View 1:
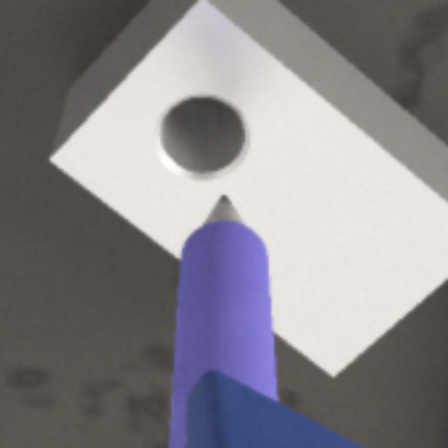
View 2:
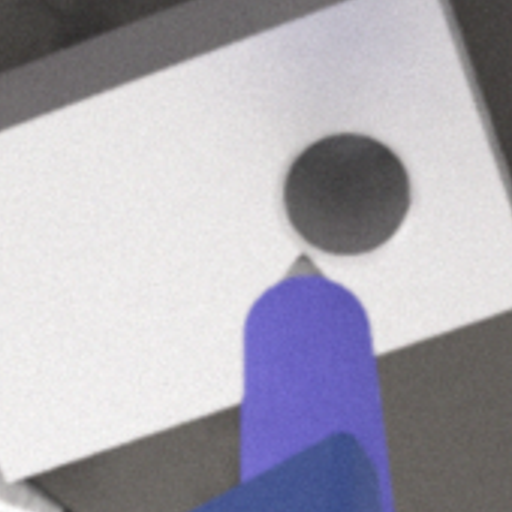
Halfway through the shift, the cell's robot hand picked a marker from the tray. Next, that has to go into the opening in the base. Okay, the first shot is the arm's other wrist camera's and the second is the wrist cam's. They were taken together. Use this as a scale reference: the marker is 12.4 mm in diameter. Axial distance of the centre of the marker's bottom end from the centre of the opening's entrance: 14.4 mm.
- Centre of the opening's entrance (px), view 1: (202, 138)
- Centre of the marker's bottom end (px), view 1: (224, 198)
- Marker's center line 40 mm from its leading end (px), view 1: (224, 335)
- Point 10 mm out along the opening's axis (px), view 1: (200, 166)
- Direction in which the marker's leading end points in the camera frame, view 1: [0.03, -0.41, 0.91]
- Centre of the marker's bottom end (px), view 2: (302, 259)
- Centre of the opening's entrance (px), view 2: (347, 198)
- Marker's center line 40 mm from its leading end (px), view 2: (312, 429)
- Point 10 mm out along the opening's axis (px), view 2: (347, 228)
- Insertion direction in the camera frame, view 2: [0.04, -0.48, 0.88]
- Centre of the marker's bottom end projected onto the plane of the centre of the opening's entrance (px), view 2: (304, 213)
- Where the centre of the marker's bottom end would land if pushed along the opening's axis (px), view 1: (225, 156)
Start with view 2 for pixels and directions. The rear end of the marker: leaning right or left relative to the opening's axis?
Right
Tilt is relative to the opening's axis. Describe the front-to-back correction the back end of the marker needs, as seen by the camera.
Leaning toward the camera
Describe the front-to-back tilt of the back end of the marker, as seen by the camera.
Leaning away from the camera
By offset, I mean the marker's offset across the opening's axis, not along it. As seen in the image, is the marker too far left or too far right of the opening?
Too far left
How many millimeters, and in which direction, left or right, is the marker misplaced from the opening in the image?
4.6 mm, left
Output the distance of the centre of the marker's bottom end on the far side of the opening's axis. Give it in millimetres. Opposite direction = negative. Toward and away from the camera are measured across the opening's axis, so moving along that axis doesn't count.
1.8
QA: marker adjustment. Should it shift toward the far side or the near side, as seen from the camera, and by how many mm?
Near side, 1.8 mm
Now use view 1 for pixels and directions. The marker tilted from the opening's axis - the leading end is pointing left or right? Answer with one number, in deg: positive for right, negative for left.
-0.6
